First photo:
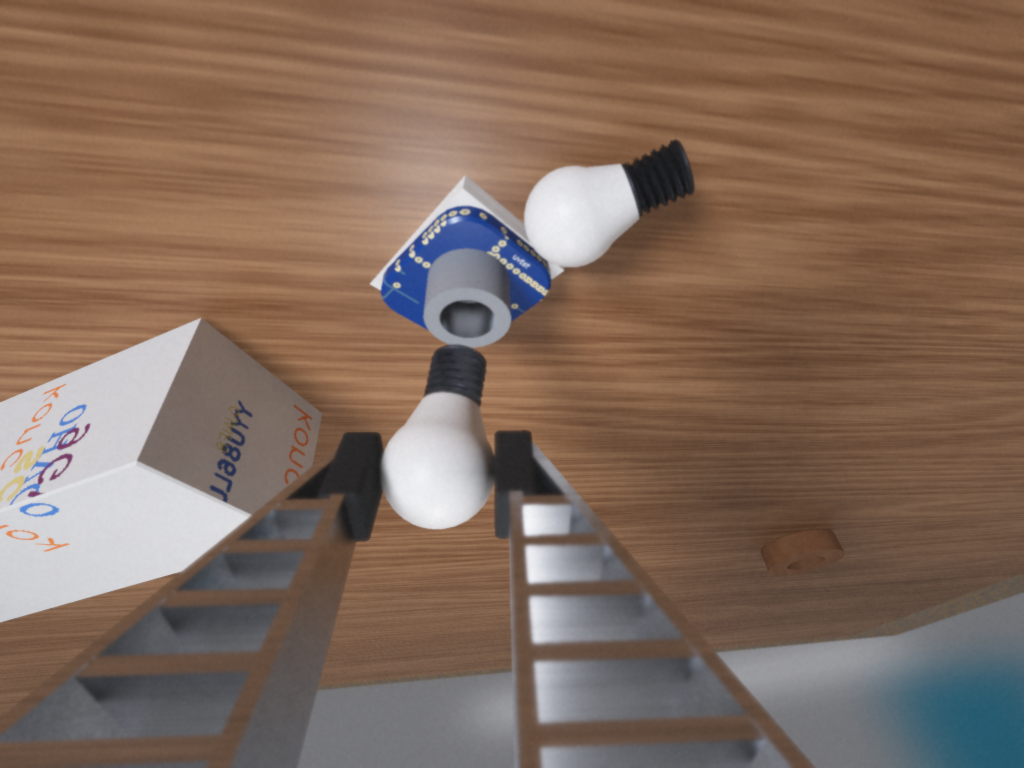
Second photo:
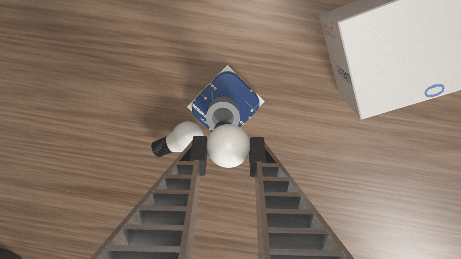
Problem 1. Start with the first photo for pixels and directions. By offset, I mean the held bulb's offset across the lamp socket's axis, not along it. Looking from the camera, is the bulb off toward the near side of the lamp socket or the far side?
Near side
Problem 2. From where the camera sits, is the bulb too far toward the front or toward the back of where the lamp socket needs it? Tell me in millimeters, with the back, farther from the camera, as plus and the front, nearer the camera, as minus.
-3 mm
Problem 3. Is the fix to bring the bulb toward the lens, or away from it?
Away from the lens, 3 mm.
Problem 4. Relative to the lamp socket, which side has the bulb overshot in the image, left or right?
Left
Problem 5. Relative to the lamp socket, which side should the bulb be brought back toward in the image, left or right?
Right
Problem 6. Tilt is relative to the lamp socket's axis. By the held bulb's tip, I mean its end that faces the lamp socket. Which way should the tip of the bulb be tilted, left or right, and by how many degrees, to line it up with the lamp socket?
Left, 6.5 degrees
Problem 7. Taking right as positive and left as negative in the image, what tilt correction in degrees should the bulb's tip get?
-6.5°
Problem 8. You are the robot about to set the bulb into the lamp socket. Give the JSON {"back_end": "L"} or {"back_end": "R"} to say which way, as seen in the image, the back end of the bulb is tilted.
{"back_end": "L"}
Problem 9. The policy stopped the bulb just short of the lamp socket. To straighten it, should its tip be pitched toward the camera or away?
Its tip should be pitched away from the camera.
